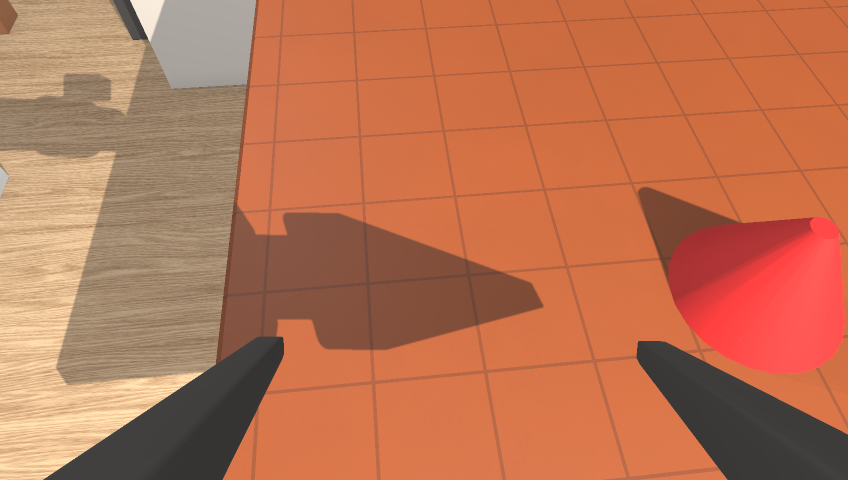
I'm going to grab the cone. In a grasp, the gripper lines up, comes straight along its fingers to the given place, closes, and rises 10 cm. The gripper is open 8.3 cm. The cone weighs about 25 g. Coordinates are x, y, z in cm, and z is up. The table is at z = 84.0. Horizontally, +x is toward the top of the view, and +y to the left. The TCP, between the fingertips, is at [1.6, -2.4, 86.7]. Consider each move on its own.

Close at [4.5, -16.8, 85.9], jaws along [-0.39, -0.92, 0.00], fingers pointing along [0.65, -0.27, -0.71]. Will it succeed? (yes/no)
no

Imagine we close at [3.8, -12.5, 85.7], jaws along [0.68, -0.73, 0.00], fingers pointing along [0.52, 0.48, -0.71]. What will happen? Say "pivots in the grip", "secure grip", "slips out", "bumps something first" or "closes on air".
slips out

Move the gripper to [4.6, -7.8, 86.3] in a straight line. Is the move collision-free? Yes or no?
No
